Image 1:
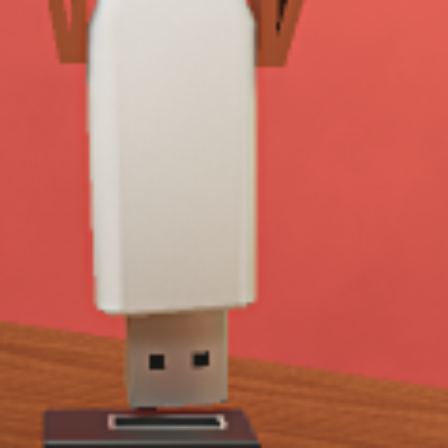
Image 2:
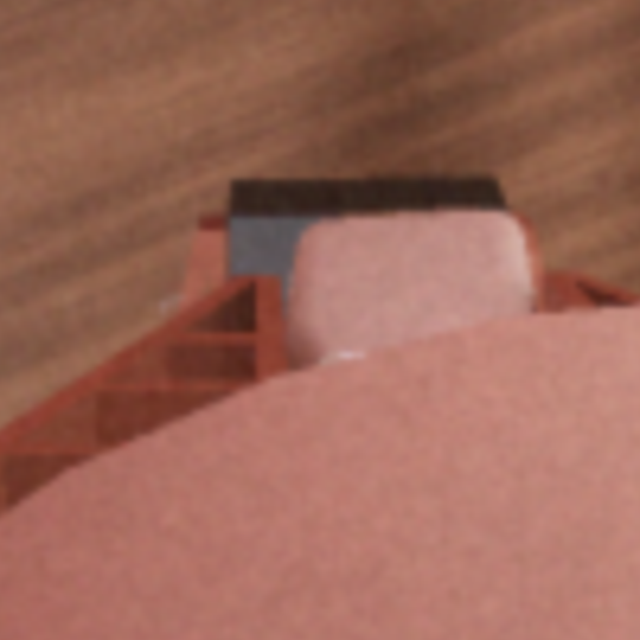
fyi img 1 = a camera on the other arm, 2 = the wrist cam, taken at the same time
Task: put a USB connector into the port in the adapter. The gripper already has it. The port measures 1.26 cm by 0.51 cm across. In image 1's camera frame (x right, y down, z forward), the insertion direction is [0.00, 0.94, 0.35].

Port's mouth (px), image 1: (166, 421)
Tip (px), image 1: (176, 402)
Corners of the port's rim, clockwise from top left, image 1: (113, 415), (216, 415), (221, 427), (114, 427)
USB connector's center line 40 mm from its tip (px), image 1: (170, 59)
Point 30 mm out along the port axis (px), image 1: (173, 165)
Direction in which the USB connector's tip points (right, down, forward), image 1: [0.05, 0.94, 0.35]
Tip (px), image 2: (411, 235)
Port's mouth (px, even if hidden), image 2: (392, 280)
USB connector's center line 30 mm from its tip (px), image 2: (410, 322)
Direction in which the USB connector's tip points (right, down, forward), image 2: [0.08, -0.31, 0.95]
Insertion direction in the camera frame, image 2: [0.03, -0.31, 0.95]
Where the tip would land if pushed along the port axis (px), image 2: (411, 232)
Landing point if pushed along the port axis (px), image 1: (176, 412)
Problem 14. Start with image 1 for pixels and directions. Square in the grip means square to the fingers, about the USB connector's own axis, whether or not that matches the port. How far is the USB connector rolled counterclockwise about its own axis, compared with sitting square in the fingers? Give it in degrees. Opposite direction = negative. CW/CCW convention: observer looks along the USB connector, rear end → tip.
+4.2
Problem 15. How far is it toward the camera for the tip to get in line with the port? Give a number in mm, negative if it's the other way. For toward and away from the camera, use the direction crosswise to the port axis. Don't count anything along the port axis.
+4
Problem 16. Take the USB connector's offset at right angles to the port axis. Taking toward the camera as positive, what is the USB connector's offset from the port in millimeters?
-4 mm
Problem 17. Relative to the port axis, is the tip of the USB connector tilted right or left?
Right
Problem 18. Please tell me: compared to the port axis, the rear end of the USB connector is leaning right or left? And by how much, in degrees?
Left, 2.8°
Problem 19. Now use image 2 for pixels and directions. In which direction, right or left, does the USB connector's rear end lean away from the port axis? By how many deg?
Left, 2.8°
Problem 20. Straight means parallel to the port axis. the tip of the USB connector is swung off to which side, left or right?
right
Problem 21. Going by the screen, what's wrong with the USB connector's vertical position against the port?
It's high
